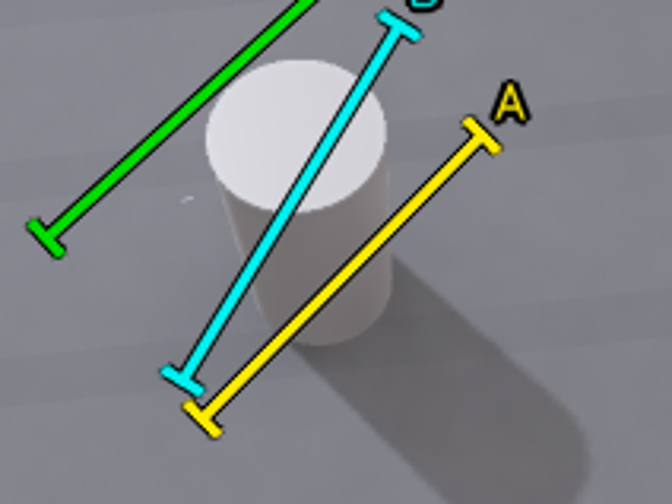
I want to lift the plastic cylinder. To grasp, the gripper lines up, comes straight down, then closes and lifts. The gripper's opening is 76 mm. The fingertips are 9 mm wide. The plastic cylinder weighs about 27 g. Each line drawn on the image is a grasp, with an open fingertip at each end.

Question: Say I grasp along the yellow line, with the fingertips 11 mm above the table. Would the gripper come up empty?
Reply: No.
